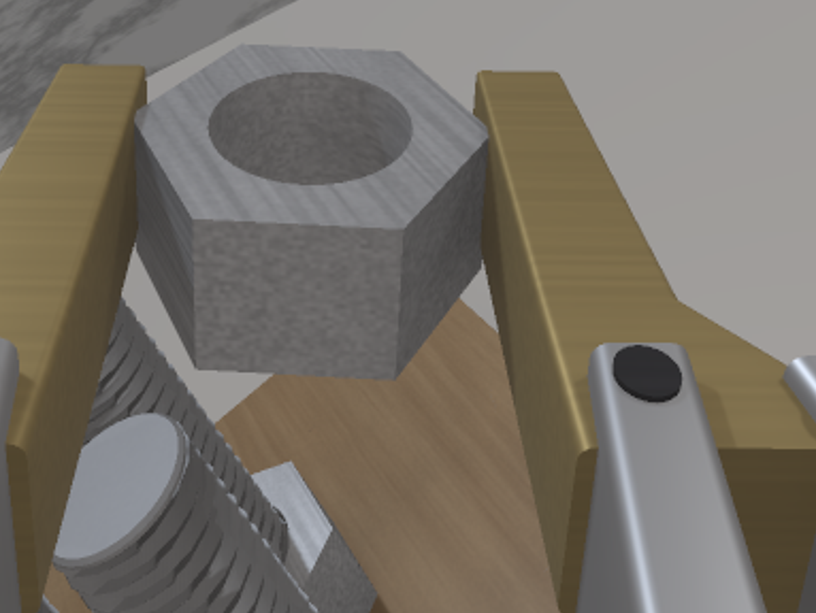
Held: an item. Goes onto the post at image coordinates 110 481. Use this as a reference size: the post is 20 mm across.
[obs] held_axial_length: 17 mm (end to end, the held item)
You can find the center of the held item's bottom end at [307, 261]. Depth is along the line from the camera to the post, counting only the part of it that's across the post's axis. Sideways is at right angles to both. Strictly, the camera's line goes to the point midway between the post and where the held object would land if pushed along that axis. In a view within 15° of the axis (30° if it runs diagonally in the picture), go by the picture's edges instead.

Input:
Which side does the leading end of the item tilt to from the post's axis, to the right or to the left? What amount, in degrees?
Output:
24° left

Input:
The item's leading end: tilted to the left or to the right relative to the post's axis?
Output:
Left

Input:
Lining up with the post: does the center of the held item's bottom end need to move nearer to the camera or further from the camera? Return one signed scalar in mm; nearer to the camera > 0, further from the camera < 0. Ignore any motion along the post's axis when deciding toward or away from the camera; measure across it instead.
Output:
-19.1

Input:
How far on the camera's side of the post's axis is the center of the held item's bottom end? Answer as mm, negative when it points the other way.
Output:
+19.1

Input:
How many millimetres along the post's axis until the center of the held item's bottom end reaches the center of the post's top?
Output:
18.2 mm

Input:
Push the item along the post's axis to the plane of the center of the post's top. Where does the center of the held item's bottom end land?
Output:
[383, 379]
